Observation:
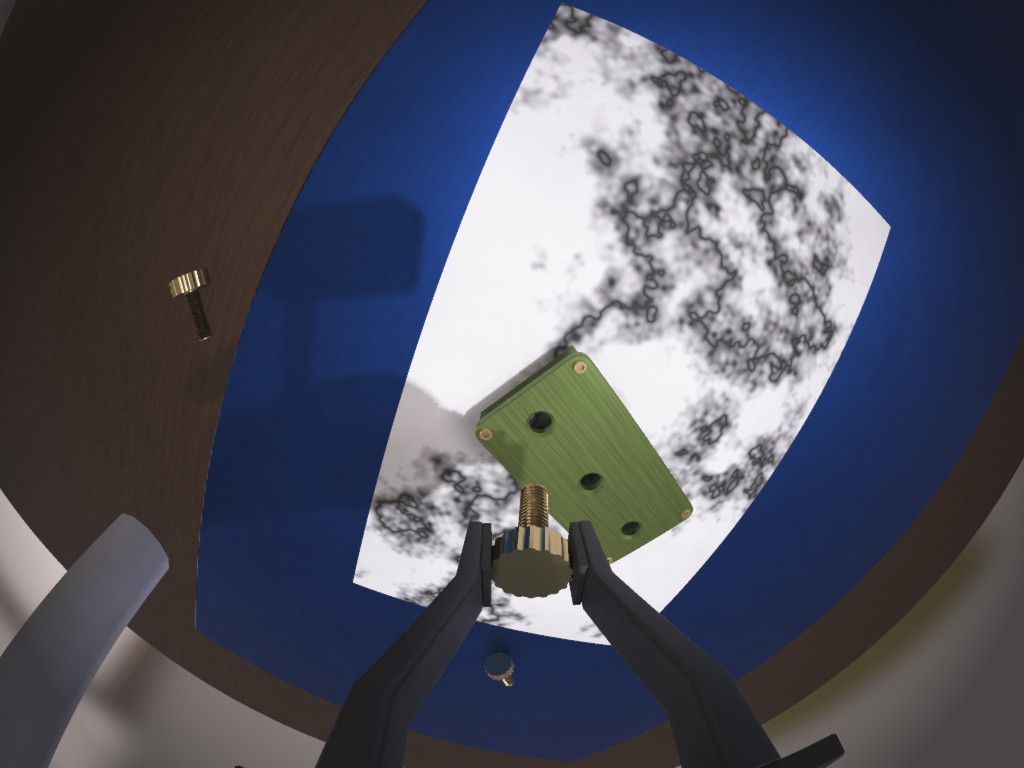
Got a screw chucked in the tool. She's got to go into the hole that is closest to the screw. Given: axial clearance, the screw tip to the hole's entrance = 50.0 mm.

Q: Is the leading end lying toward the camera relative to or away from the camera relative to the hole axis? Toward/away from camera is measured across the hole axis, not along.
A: Away
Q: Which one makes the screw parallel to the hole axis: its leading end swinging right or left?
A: Left
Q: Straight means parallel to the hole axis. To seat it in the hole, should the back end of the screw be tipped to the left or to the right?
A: right
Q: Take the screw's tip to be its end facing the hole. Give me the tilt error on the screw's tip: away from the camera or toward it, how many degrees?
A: Toward the camera, 3°
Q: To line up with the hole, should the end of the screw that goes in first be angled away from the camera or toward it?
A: away
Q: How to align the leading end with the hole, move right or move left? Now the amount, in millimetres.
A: Right, 5 mm
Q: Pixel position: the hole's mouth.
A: [540, 424]
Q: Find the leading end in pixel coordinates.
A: [534, 493]
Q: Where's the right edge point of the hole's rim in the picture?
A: [552, 423]
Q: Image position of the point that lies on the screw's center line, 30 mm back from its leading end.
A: [531, 558]
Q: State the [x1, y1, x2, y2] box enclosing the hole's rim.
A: [528, 414, 552, 434]
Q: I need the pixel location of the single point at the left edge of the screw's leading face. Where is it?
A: [520, 494]
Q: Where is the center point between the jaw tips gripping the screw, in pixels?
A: [529, 542]
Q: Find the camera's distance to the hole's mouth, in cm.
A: 18.4 cm
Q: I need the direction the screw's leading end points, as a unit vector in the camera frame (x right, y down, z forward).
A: [0.07, -0.43, 0.90]
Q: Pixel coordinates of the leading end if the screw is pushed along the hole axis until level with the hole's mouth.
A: [529, 427]
